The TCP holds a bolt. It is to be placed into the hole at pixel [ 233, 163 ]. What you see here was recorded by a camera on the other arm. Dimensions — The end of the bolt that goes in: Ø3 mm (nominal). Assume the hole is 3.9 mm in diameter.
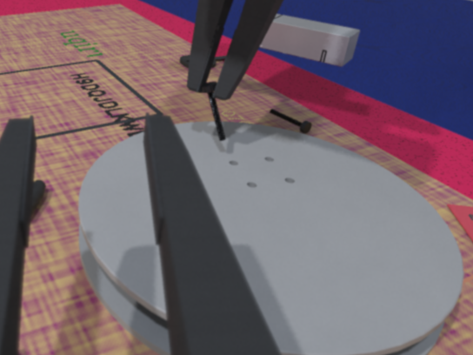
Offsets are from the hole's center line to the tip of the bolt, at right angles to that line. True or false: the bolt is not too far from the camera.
False

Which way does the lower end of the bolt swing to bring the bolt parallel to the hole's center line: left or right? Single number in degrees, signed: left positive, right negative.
21

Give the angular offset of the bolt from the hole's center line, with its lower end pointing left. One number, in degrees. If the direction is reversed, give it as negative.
-21

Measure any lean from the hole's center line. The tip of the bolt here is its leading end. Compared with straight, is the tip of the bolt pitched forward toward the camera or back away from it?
The tip is pitched forward toward the camera.

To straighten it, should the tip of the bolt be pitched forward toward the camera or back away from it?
The tip should be pitched back away from the camera.
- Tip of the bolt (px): [222, 139]
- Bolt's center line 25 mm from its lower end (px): [208, 86]
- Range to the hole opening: 22.7 cm
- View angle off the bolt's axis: 69°

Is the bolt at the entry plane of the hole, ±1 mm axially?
No
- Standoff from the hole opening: 9.3 mm
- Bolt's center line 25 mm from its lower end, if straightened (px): [230, 87]
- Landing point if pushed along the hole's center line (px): [219, 157]
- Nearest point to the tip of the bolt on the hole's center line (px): [236, 144]
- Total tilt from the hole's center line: 22°
